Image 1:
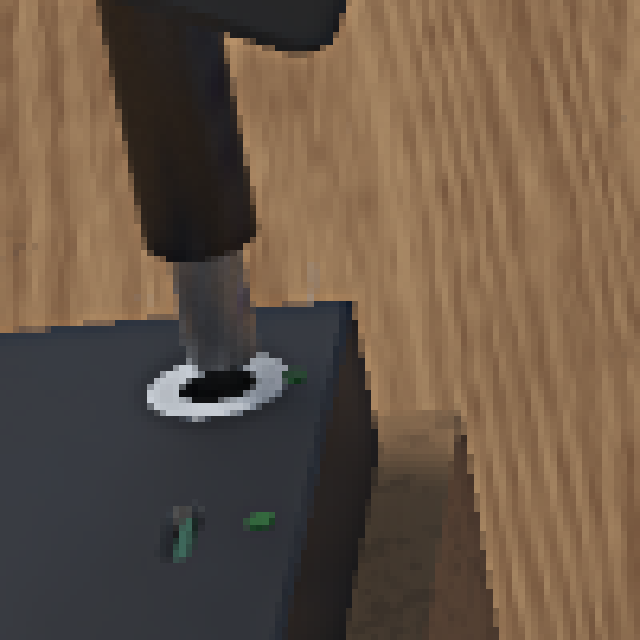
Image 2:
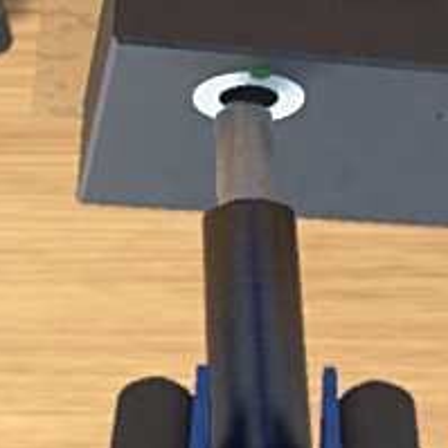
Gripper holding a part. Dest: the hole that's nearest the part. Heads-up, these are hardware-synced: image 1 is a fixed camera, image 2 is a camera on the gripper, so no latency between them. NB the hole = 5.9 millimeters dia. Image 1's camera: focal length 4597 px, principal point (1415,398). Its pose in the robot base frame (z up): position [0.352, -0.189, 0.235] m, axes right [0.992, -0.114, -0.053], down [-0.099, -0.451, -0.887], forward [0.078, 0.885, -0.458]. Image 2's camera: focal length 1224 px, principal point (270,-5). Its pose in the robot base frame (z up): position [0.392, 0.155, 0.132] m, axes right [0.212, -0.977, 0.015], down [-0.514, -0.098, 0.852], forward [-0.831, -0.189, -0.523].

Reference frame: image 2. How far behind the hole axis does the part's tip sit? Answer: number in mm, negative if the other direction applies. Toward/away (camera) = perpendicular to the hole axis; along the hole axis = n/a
-0.8

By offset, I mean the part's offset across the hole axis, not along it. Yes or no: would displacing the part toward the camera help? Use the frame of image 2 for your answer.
No

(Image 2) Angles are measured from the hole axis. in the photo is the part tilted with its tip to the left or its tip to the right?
left

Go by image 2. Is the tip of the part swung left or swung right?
It's swung left.
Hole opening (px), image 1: (218,385)
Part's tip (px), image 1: (225,362)
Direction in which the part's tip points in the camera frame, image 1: [0.04, 0.87, 0.49]
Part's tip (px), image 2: (243,109)
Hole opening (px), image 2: (248,98)
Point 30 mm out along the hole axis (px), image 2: (250,418)
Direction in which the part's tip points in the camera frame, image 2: [-0.06, -0.85, 0.52]
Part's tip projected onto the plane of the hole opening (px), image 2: (243,94)
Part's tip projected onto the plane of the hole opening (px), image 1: (228,381)

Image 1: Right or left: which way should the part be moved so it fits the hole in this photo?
left
